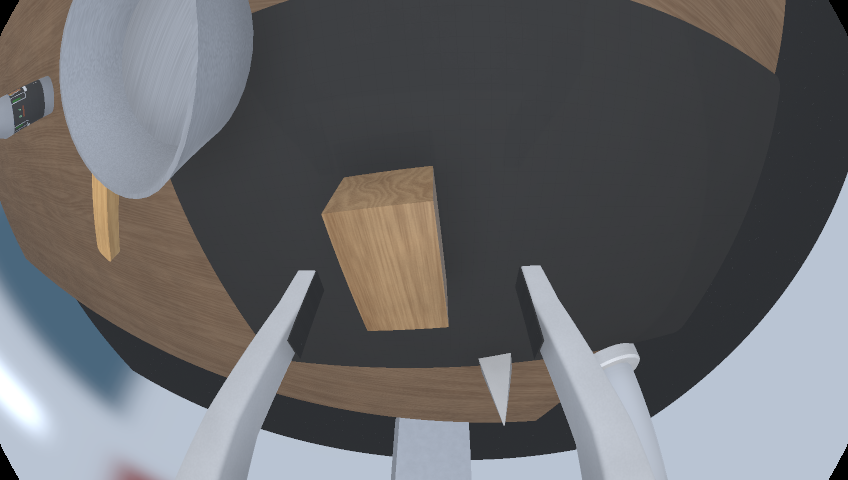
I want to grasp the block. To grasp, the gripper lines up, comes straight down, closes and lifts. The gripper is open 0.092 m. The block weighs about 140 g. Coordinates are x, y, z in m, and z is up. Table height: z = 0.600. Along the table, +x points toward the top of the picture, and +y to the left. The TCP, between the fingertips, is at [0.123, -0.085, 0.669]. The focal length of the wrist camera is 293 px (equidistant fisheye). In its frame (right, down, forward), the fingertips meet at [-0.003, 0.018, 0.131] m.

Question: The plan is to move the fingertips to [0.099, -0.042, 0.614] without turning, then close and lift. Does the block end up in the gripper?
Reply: No
